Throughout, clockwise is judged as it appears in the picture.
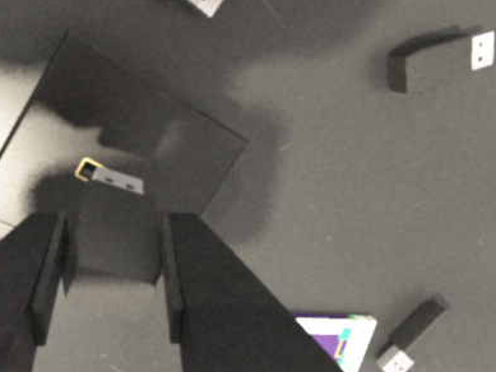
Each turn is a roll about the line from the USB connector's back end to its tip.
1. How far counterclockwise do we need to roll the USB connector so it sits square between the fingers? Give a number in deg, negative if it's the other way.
19.9
